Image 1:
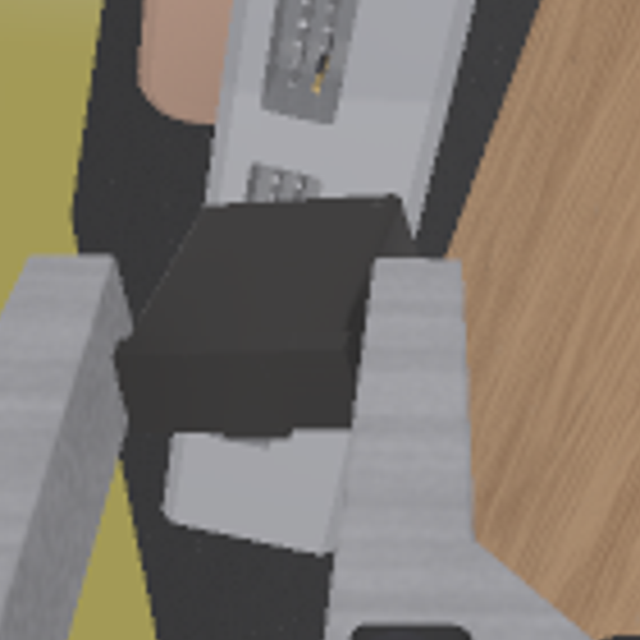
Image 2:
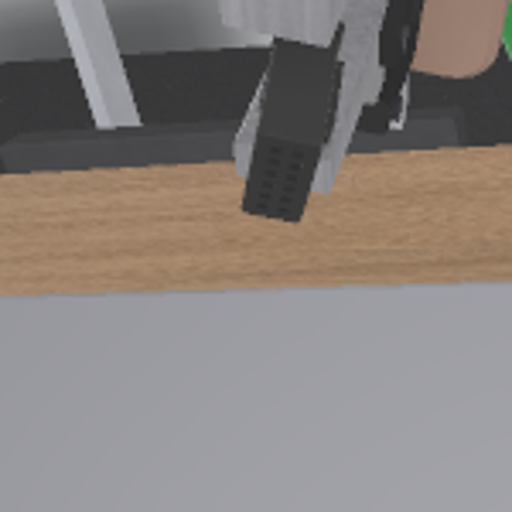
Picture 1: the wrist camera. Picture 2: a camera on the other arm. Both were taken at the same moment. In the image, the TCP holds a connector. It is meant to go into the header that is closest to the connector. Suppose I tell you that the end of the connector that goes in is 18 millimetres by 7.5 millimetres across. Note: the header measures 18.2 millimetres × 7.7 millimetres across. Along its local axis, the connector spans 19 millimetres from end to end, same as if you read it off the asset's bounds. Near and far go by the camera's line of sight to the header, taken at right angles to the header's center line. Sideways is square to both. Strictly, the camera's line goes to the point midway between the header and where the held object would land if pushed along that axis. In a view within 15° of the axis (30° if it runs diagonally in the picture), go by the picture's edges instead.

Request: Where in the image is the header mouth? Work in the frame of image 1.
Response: [309, 44]
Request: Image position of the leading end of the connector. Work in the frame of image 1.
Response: [311, 233]
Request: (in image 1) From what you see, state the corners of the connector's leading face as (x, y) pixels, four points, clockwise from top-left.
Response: [201, 203], [400, 191], [421, 263], [228, 271]
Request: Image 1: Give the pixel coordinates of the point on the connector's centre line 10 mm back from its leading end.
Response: [275, 310]
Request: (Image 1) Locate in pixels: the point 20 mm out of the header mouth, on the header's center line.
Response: [264, 169]
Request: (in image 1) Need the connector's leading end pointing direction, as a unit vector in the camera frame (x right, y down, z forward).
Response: [0.17, -0.57, 0.80]
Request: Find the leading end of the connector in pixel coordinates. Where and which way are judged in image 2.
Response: [280, 181]
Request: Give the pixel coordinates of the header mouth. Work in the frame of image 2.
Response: [212, 326]
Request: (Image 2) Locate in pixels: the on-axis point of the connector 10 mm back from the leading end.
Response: [291, 118]
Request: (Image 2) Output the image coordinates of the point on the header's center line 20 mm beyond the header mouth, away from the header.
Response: [248, 185]
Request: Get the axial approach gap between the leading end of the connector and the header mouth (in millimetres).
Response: 25
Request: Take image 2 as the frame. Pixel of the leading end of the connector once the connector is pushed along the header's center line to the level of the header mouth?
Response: [239, 353]
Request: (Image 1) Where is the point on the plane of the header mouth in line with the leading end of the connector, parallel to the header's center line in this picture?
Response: [362, 67]
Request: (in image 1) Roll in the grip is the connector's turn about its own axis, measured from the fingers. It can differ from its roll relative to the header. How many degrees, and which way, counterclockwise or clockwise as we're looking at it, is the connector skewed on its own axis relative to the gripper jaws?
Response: 11 degrees counterclockwise
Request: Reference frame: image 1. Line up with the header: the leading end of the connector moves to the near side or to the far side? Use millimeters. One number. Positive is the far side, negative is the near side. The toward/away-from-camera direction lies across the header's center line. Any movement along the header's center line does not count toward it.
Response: -1
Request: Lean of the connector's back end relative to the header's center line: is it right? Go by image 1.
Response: No
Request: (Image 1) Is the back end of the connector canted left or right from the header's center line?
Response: Left
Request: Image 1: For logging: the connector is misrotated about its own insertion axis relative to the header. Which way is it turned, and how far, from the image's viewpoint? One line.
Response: clockwise 65 degrees
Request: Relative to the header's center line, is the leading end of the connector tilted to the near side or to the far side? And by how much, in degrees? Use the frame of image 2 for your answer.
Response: 5 degrees to the far side
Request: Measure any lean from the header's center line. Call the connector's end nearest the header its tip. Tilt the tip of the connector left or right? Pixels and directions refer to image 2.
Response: Left
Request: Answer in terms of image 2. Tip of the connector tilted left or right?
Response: Right
